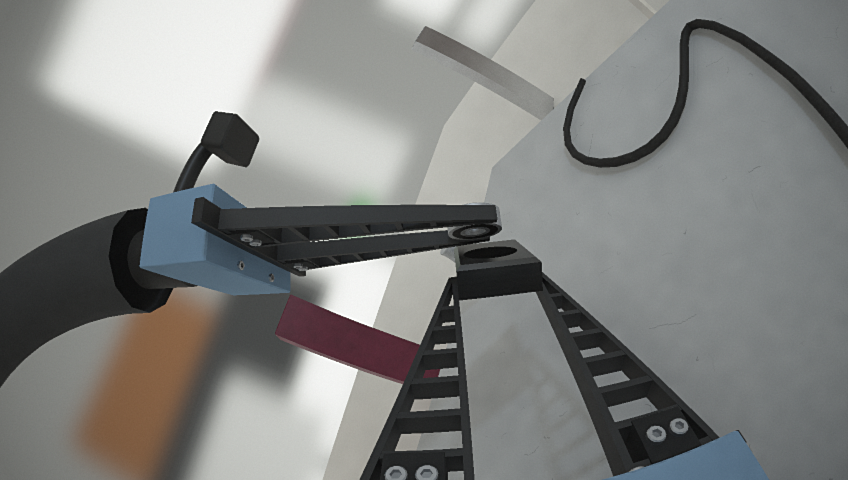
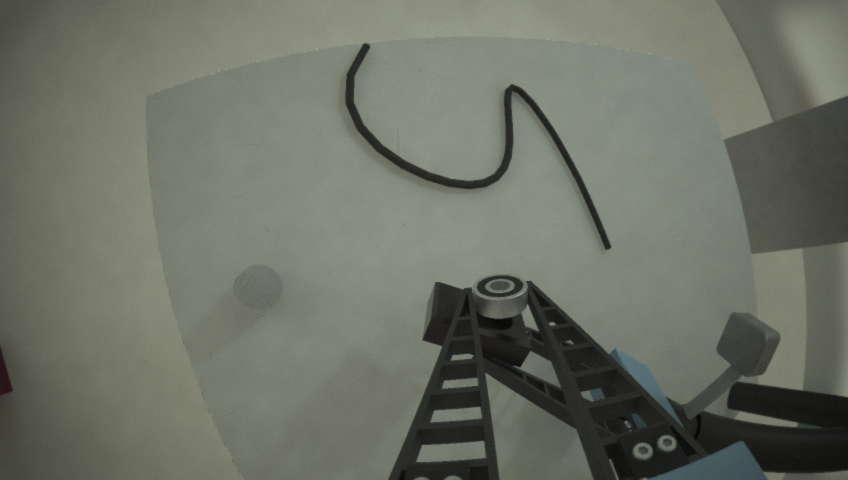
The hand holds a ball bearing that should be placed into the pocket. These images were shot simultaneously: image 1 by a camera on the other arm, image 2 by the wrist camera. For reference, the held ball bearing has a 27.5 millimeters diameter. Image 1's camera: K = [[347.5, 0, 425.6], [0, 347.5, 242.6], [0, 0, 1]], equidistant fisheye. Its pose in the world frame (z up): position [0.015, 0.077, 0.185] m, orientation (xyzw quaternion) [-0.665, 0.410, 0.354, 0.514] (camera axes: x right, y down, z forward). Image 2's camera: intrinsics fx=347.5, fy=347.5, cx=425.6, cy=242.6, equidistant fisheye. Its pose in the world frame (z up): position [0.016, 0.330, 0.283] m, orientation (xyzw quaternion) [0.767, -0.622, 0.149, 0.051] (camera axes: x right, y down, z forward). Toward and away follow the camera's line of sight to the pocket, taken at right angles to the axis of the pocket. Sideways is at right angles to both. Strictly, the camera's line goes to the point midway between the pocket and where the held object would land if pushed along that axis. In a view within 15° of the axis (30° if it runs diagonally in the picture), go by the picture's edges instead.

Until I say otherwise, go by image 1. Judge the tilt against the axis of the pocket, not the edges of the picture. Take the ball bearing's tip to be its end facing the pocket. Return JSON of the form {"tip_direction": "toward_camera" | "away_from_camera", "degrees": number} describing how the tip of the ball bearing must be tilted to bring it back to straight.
{"tip_direction": "away_from_camera", "degrees": 25}

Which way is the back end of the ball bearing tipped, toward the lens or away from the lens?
Away from the lens

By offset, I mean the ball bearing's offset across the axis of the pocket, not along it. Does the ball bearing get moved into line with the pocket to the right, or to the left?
right

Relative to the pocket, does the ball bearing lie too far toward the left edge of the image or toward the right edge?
It lies too far toward the left edge.

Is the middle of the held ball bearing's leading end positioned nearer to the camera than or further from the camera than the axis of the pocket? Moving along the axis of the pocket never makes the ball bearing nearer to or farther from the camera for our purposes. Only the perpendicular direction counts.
nearer

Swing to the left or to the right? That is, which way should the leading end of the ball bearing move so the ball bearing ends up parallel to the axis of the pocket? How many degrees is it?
2° left

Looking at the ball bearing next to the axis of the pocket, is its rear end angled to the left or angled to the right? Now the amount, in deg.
2° left
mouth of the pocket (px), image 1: [490, 252]
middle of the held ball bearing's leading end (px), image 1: [475, 232]
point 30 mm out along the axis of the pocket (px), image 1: [484, 193]
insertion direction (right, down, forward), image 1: [0.12, 0.98, 0.16]
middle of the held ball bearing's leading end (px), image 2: [500, 303]
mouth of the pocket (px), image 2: [489, 313]
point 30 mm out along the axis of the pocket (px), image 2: [512, 266]
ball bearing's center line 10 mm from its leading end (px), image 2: [500, 286]
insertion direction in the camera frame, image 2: [-0.31, 0.88, 0.36]
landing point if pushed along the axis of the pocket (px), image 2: [492, 321]
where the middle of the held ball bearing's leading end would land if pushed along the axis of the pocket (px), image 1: [477, 253]
